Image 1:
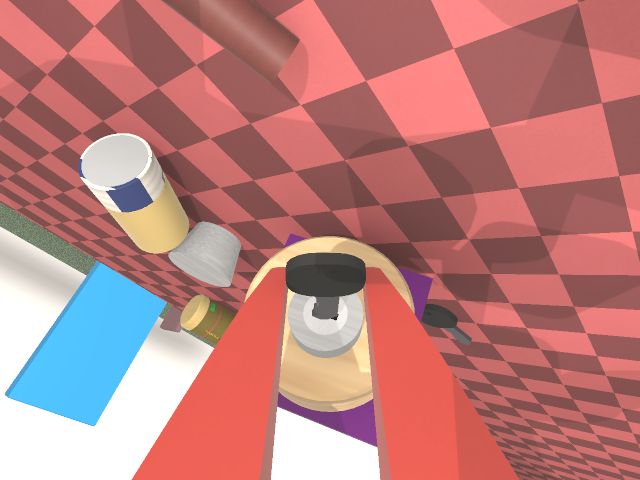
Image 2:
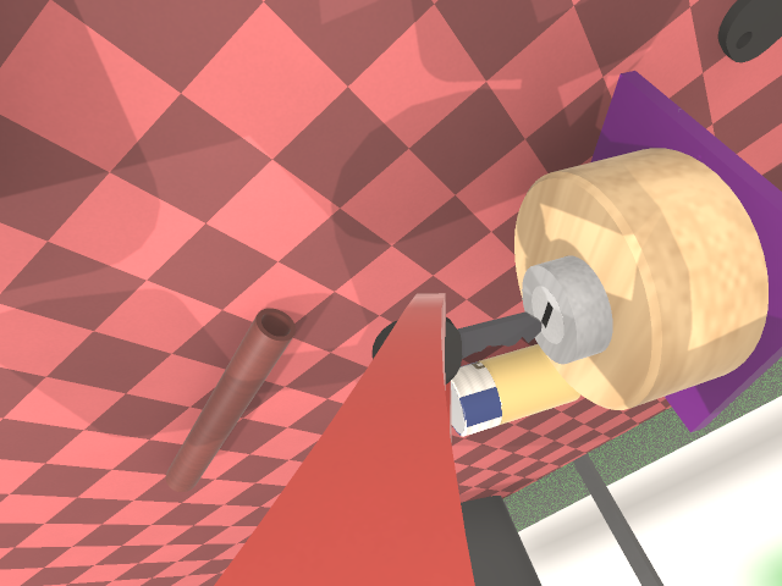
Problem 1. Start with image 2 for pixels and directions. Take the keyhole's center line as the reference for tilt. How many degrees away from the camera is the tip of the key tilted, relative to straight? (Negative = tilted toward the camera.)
2°
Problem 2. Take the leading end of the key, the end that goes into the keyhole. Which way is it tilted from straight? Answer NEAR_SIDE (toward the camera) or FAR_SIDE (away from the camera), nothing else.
FAR_SIDE
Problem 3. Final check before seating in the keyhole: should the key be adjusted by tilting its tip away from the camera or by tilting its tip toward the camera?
It should be adjusted by tilting its tip 2° toward the camera.
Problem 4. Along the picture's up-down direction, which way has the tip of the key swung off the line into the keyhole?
Downward
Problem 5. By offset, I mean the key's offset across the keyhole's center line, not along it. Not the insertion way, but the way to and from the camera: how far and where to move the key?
1.5 mm farther from the camera
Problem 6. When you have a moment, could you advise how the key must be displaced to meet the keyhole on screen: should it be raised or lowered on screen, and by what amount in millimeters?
Raised, 1.6 mm
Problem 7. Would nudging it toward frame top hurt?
No
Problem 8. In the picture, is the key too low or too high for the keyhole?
It's too low in the picture.
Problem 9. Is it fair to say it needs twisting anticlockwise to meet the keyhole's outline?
No
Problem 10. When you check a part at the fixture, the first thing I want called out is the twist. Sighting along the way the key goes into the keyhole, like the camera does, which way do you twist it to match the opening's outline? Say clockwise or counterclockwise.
clockwise
